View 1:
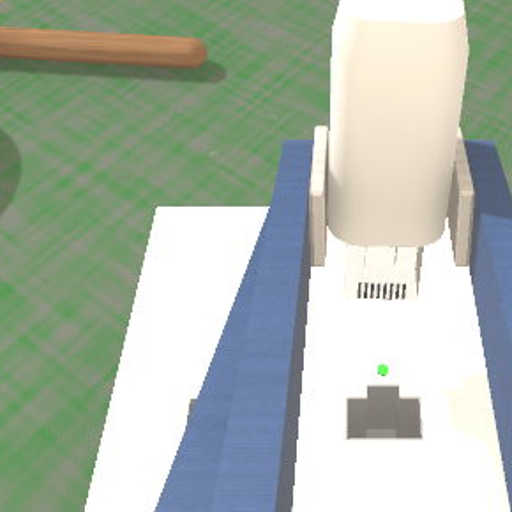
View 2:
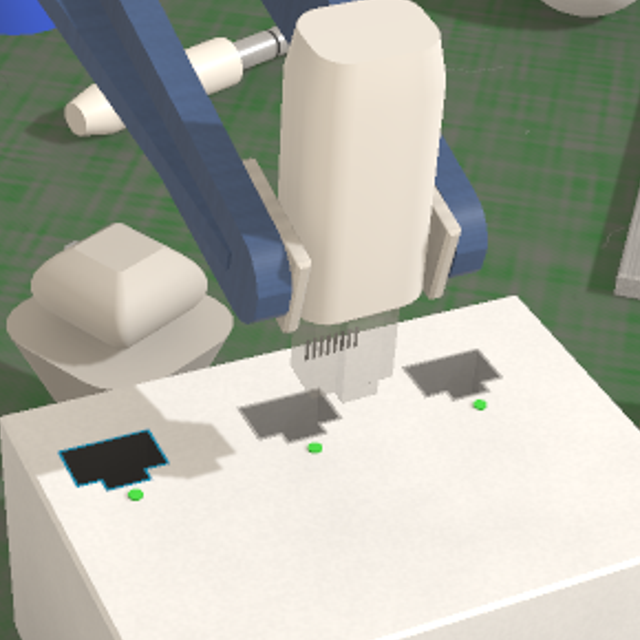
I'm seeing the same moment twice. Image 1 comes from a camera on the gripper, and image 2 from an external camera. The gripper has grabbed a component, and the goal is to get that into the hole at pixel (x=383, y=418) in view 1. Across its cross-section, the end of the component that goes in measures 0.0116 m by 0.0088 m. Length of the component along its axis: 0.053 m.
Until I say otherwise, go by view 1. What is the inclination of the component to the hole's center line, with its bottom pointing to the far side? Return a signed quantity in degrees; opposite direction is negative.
-6.2
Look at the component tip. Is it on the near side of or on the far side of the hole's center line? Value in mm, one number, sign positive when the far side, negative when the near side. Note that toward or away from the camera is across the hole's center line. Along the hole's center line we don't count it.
14
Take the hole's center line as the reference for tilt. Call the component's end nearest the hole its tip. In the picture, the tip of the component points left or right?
left
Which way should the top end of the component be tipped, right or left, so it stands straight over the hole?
It should be tipped left.
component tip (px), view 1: (380, 284)
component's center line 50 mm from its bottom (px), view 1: (401, 16)
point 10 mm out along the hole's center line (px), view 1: (385, 386)
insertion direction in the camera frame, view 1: [-0.01, 0.75, 0.66]
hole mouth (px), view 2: (289, 413)
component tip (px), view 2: (341, 372)
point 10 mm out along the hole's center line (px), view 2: (292, 356)
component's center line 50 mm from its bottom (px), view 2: (367, 49)
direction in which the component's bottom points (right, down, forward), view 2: [-0.10, 0.72, 0.68]
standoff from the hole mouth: 17 mm
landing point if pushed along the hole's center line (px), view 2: (335, 471)
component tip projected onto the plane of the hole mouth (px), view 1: (378, 342)
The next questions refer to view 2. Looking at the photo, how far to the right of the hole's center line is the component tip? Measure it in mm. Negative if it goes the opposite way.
7
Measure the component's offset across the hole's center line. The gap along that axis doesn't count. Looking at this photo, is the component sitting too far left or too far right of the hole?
It's sitting too far right.
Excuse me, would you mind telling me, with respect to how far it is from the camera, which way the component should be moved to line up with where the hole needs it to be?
Farther from the camera
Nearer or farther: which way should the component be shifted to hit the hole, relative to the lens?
Farther
